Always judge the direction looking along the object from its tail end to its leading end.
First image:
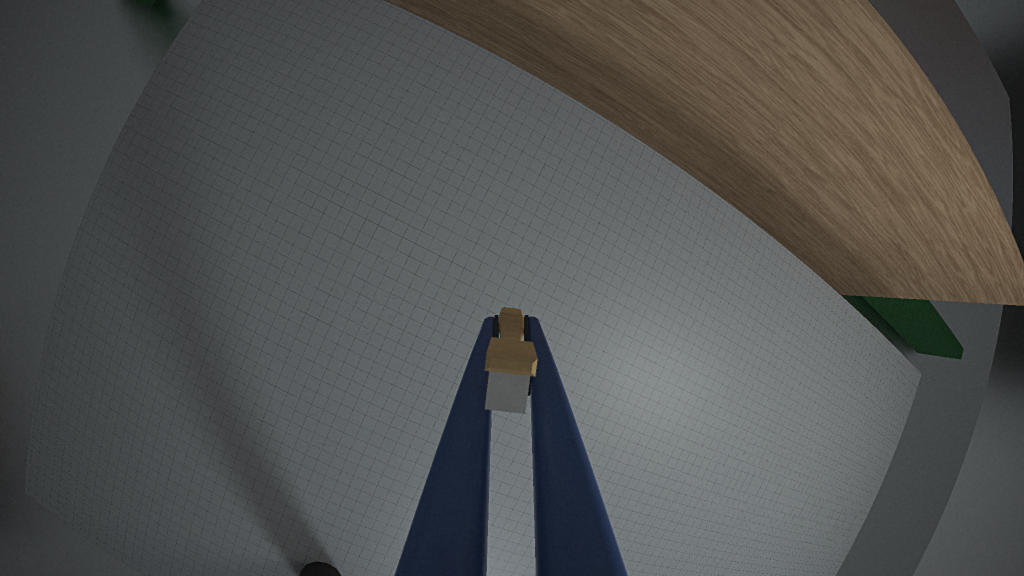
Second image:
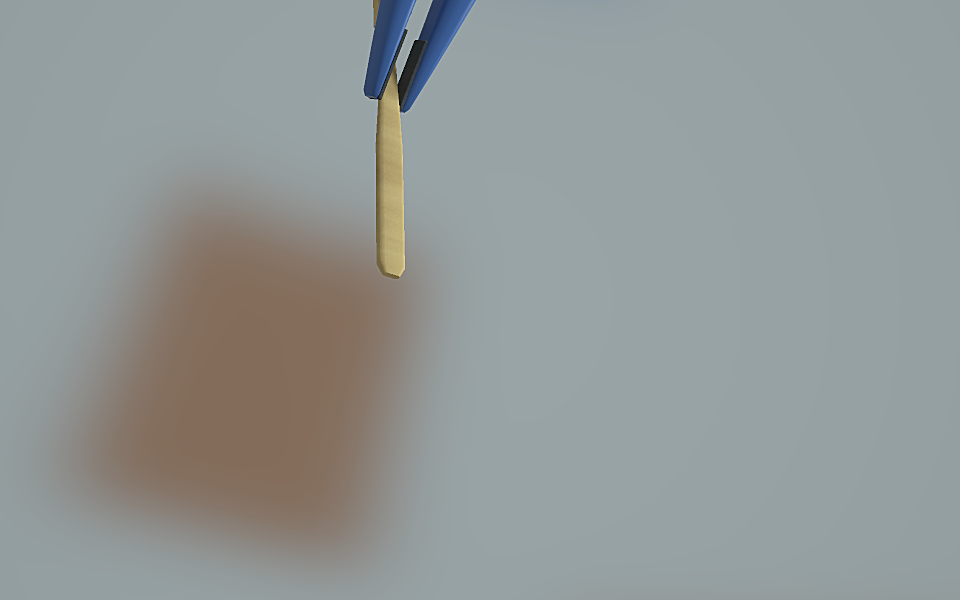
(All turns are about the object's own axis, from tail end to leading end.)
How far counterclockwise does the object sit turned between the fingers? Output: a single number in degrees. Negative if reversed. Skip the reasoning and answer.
-7.0

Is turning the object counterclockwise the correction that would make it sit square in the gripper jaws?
yes
